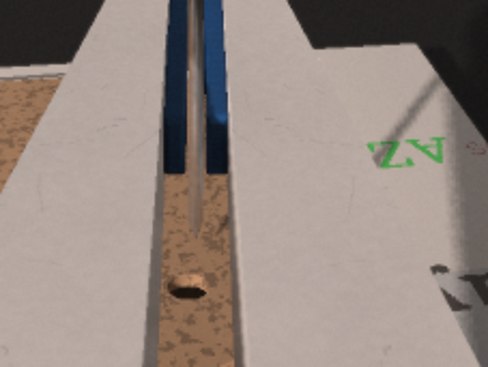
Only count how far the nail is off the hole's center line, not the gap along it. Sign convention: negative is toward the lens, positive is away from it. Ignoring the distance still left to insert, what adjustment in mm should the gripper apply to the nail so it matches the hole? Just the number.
-5.6
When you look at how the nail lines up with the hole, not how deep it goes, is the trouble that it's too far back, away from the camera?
Yes
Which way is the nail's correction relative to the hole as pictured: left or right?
Left
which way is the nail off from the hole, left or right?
right
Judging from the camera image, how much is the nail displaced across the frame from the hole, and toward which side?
0.8 mm toward the right
